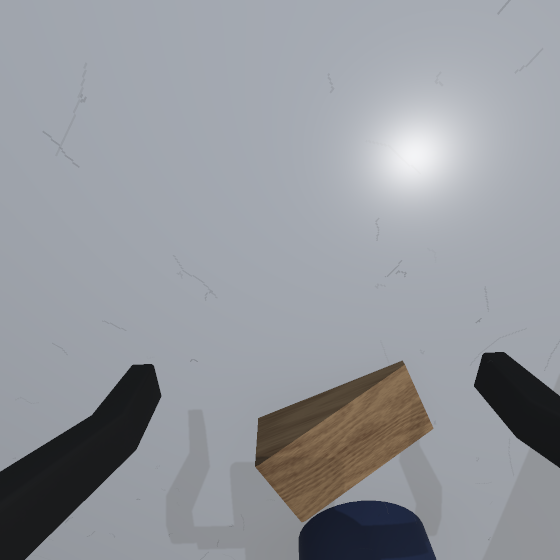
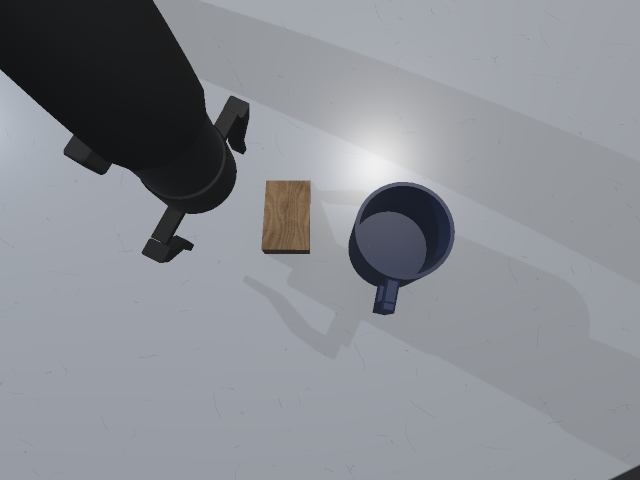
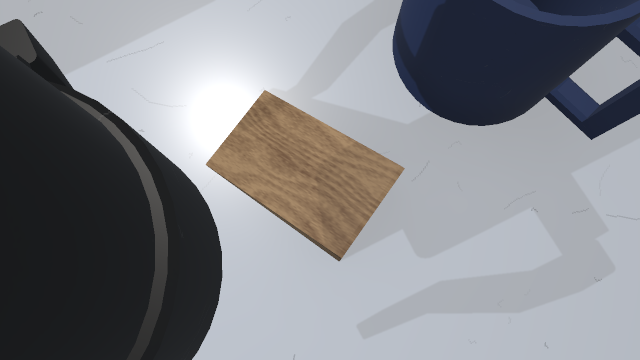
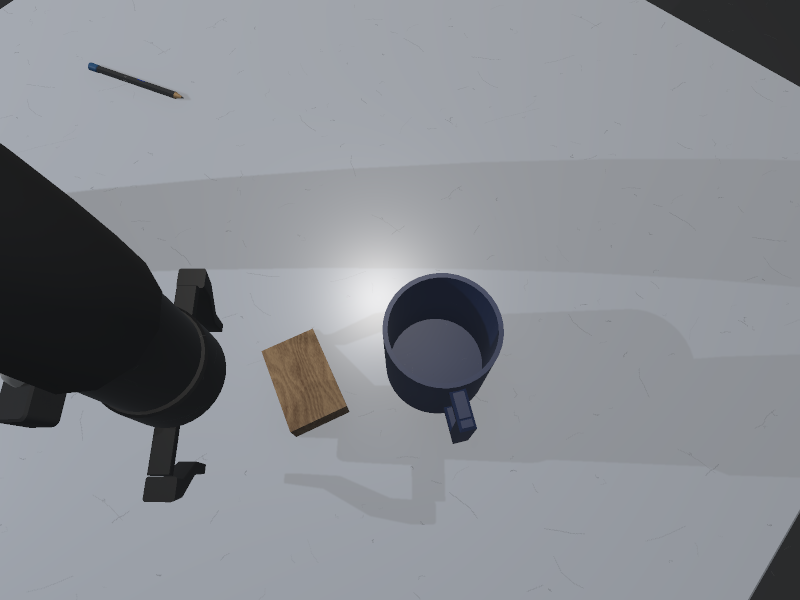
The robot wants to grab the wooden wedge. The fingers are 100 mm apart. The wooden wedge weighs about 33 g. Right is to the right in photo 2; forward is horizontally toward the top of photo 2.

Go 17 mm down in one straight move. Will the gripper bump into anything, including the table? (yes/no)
no
